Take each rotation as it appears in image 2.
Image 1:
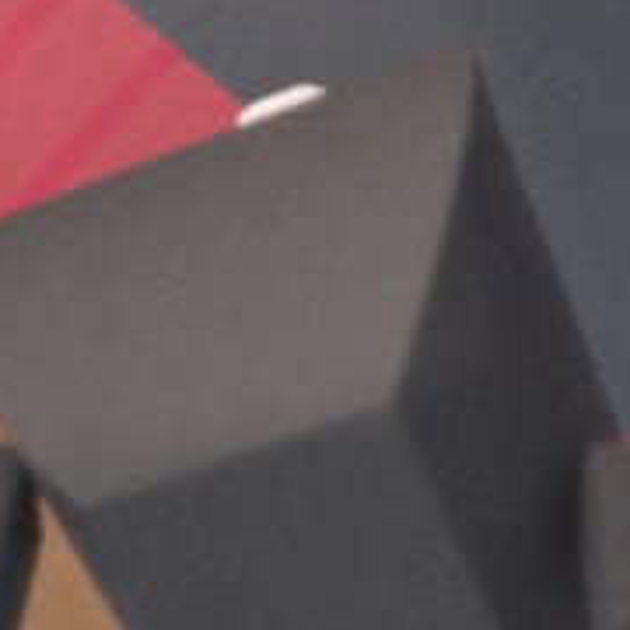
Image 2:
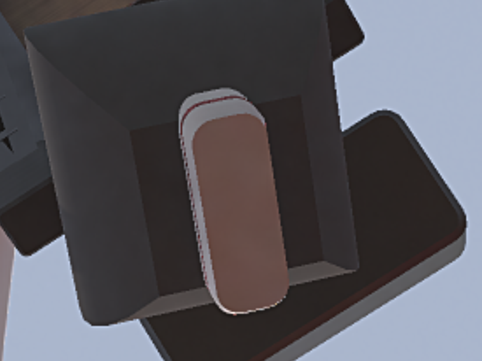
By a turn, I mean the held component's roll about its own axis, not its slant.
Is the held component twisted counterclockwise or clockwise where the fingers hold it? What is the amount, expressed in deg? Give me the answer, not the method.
Clockwise, 22.1°
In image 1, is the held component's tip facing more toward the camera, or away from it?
Away
